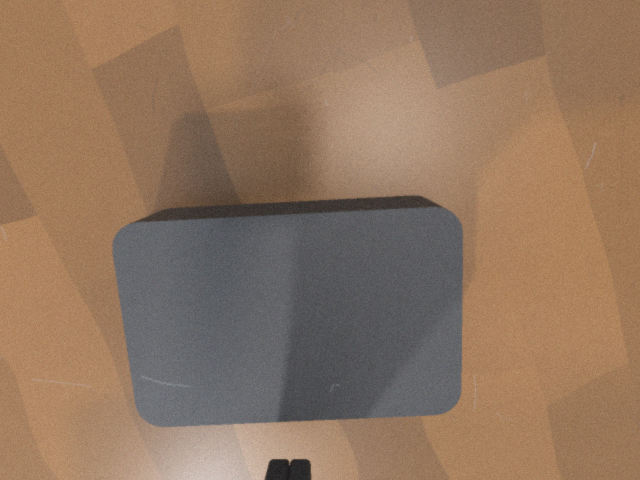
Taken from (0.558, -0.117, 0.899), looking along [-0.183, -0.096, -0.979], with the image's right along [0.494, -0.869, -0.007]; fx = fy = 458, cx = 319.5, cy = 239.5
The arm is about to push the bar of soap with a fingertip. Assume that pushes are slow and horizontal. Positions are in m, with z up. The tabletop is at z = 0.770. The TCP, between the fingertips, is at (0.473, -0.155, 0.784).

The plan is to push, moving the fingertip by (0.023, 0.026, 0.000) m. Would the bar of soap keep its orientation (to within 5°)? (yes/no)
no
